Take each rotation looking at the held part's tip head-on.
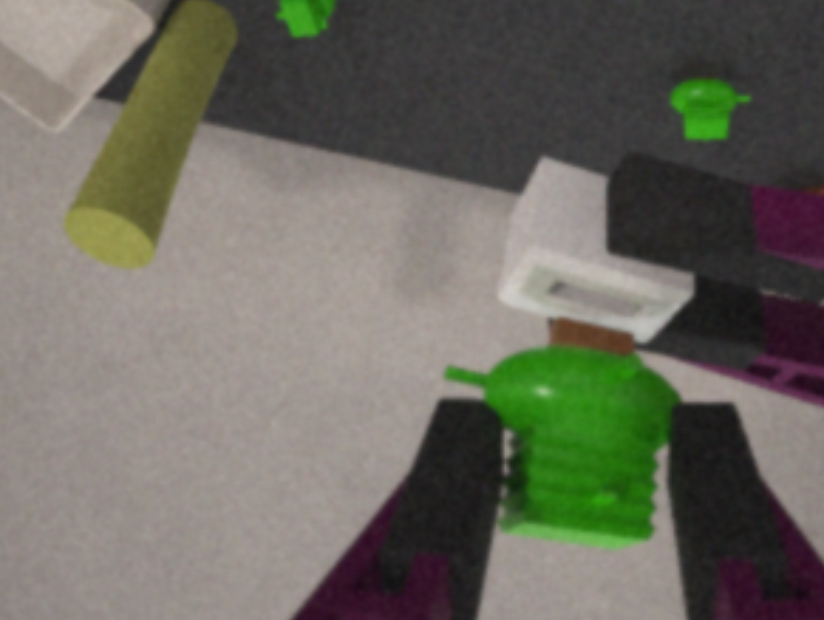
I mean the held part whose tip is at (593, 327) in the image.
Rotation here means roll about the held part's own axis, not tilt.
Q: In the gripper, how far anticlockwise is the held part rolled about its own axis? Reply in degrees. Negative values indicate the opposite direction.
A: 21.0
